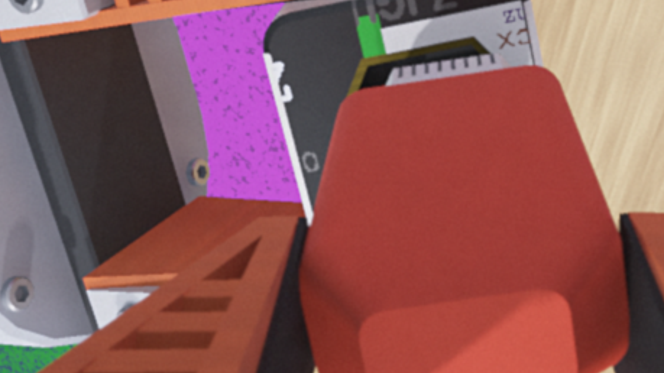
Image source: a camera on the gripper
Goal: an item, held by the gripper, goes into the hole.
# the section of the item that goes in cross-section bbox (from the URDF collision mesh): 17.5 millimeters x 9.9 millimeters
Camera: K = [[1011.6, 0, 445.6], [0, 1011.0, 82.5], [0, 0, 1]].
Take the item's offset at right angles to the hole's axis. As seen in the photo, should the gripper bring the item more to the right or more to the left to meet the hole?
It should bring it more to the left.

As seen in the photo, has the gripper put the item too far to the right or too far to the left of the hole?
It has put it too far to the right.

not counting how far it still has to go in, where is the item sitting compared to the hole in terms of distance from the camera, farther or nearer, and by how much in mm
nearer, 0.7 mm

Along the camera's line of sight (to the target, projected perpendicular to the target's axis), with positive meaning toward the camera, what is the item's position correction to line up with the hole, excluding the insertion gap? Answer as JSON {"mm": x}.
{"mm": -0.7}

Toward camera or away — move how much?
0.7 mm away from the camera.

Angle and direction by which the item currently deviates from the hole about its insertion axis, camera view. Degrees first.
3° clockwise

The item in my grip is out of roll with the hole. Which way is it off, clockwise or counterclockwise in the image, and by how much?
Clockwise, by 3°.

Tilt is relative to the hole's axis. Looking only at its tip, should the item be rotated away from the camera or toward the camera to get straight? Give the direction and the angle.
Away from the camera, 2°
